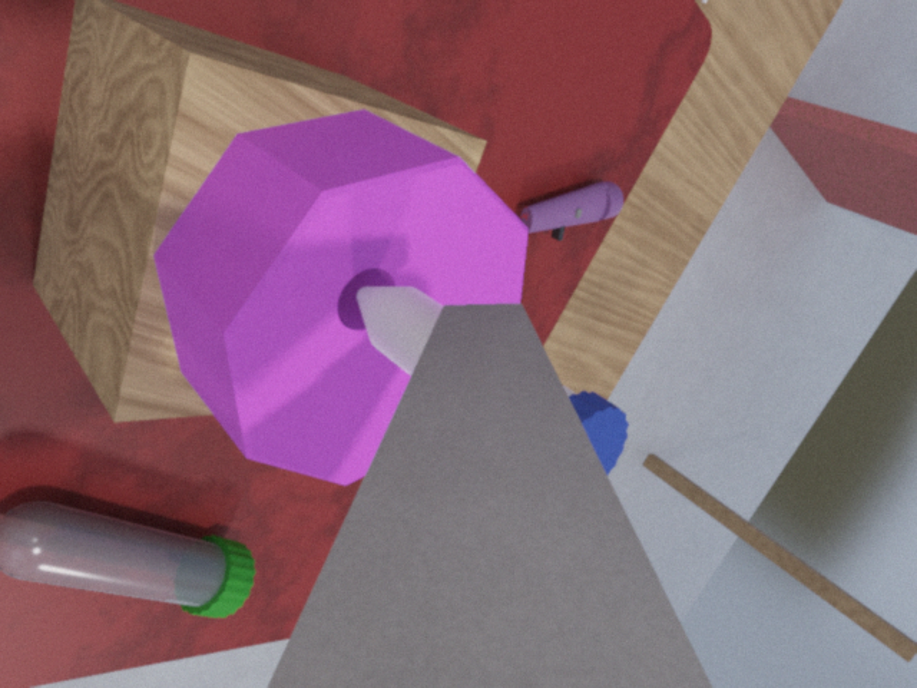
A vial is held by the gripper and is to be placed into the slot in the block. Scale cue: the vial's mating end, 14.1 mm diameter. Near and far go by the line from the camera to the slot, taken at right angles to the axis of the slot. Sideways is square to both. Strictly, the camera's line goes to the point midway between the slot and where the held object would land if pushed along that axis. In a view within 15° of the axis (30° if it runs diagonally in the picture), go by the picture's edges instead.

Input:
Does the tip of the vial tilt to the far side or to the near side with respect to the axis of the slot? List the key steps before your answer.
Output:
If it were straight, the vial would be seen about 43° from end-on
It's seen about 41° from end-on
Its tail end leans 43 - 41 = 2° to the near side, so its tip points to the far side
So: far side

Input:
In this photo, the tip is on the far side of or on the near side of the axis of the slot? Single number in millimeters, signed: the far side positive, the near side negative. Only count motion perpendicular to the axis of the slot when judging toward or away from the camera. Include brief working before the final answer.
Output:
Tip at (364, 294), slot at (367, 299)
Gap along the axis ≈ 1.1 mm
Pushed straight in, it lands at (361, 292)
Its miss has a component of 9.2 px to the near side
Scale that way ≈ 3.49 px/mm
Offset = 9.2 / 3.49 = 2.6 mm
So: -2.6

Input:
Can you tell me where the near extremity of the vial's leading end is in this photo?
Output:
(358, 290)

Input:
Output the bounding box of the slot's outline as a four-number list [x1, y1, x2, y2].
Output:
[337, 268, 395, 330]

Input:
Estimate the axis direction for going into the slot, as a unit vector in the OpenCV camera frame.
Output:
[-0.62, -0.48, 0.62]

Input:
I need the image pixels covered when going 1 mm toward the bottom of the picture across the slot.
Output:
4.7

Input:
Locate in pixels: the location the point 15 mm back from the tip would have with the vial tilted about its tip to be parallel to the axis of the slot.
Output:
(405, 328)

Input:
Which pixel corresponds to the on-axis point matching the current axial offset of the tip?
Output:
(370, 301)

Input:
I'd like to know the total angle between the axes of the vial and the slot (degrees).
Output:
3
